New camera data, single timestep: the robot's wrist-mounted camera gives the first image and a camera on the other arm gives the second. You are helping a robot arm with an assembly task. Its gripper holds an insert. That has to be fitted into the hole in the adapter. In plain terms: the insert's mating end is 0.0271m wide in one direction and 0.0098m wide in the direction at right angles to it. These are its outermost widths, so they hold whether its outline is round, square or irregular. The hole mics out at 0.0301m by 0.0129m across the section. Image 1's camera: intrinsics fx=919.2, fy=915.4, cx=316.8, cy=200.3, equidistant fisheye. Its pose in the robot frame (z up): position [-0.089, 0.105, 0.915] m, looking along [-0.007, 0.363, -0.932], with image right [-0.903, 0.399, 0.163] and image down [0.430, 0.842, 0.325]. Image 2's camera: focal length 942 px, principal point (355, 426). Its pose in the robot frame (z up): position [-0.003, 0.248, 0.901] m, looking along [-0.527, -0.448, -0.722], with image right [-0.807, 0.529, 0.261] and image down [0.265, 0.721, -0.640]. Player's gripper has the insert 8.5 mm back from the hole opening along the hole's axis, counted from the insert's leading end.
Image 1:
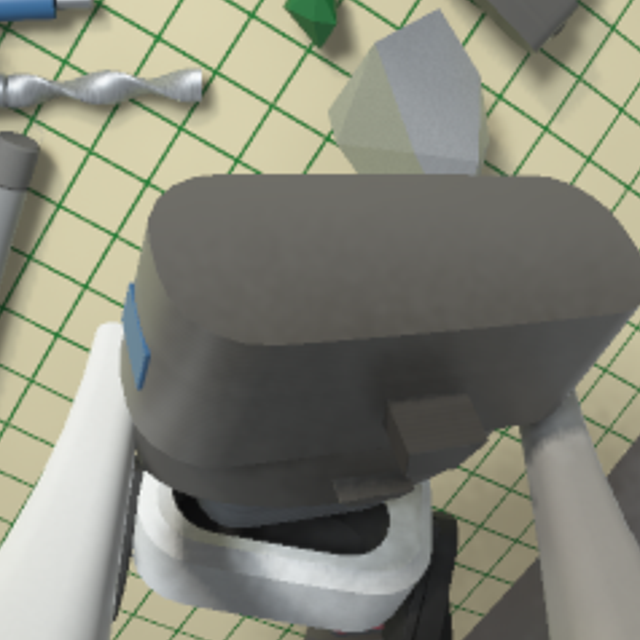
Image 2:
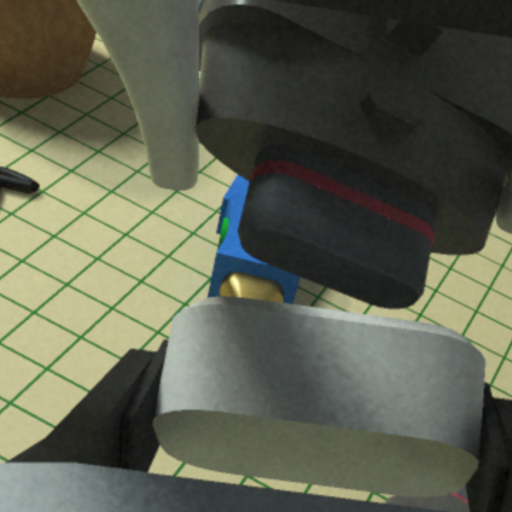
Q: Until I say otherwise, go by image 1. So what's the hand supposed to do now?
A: Tilt the insert's back end 3.7° left, pivoting on its leading end. Turn it 22.7° clockwise, as seen from its back end. Shift the insert 2 mm away from the camera. Then slide it straight in.

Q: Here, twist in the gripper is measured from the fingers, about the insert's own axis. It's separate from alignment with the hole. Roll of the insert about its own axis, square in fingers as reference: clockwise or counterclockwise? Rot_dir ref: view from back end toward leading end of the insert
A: counterclockwise
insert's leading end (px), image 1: (296, 486)
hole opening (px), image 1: (282, 503)
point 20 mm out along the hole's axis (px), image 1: (315, 422)
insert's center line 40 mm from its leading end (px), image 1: (408, 282)
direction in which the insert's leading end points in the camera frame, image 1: [-0.28, 0.71, 0.64]
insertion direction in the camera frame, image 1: [-0.22, 0.74, 0.64]
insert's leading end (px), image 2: (331, 271)
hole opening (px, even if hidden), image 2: (320, 335)
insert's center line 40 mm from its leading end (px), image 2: (381, 31)
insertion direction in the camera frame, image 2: [-0.11, 0.94, -0.33]
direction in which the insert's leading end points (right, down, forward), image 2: [-0.18, 0.93, -0.32]
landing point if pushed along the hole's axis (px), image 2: (323, 329)
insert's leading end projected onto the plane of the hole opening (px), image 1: (283, 517)

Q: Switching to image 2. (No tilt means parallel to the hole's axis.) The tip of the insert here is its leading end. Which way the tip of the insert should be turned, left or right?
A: It should be turned to the right.
